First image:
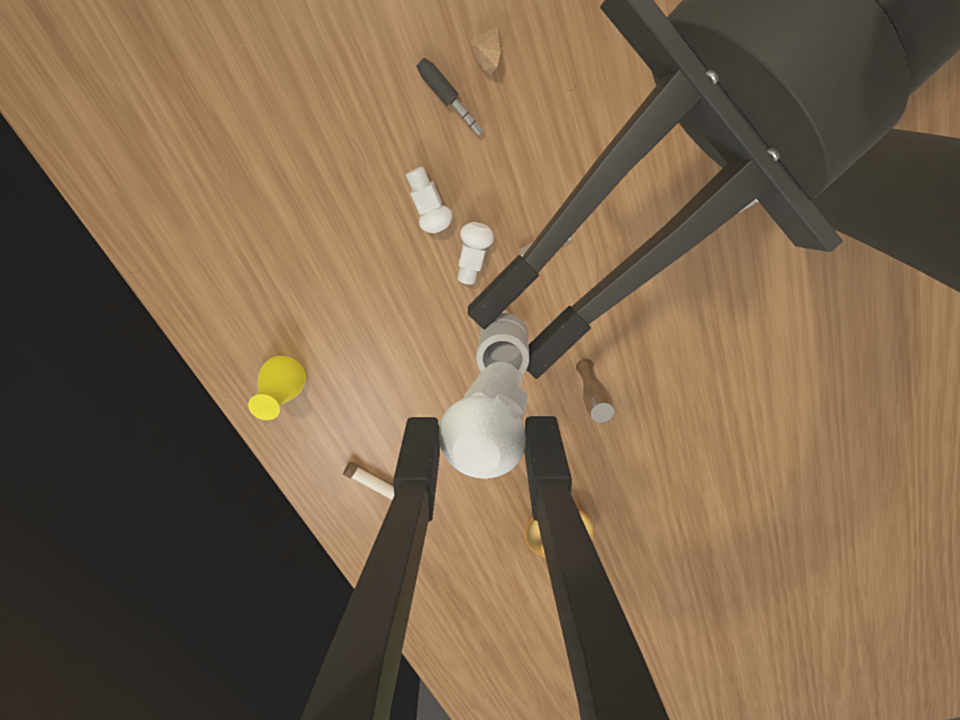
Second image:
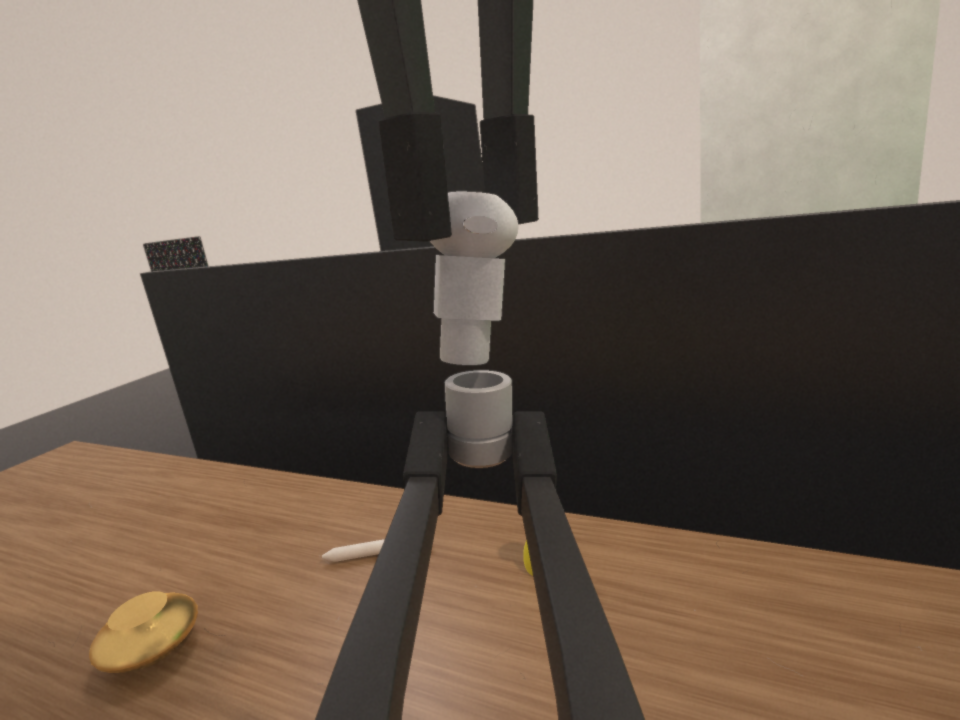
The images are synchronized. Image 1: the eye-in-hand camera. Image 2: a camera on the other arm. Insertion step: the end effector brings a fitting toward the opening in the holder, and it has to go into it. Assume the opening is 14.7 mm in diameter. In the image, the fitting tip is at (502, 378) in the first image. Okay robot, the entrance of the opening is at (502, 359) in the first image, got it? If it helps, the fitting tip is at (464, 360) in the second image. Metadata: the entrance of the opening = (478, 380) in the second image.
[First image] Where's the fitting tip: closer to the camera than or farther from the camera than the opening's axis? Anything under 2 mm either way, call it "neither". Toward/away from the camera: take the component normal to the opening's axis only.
Farther

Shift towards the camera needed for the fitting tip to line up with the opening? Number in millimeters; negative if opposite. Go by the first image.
5.5

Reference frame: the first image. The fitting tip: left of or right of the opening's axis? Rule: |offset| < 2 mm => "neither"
neither

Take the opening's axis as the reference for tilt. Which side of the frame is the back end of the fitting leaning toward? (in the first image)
Left

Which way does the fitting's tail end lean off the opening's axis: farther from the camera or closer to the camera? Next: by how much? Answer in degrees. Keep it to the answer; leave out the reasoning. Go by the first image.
Farther, 0.6 degrees

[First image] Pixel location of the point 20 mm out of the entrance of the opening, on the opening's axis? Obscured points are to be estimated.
(500, 384)

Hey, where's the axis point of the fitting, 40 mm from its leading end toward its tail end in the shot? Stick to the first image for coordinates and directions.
(480, 440)

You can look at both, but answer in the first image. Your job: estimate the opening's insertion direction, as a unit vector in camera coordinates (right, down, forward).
[0.07, -0.43, 0.90]

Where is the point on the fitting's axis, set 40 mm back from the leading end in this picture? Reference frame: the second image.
(471, 220)

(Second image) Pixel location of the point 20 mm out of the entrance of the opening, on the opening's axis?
(475, 312)

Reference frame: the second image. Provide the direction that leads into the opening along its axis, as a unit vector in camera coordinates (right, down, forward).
[0.03, 0.96, 0.28]

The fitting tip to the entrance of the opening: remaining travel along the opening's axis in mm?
5.0 mm

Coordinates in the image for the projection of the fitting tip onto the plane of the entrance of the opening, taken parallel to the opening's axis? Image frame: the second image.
(464, 376)

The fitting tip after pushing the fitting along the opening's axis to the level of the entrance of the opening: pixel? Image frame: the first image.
(502, 372)

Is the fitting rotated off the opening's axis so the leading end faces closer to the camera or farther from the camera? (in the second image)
Closer

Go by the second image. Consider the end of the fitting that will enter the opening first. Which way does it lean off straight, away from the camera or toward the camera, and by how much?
Toward the camera, 5.3°
